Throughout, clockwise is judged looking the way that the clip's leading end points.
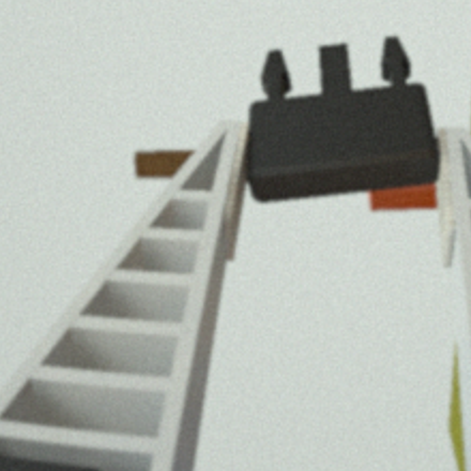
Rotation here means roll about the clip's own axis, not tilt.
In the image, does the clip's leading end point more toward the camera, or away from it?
Away
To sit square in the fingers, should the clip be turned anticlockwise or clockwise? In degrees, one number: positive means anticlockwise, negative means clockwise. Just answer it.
-7
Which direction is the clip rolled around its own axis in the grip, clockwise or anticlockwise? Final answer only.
Anticlockwise
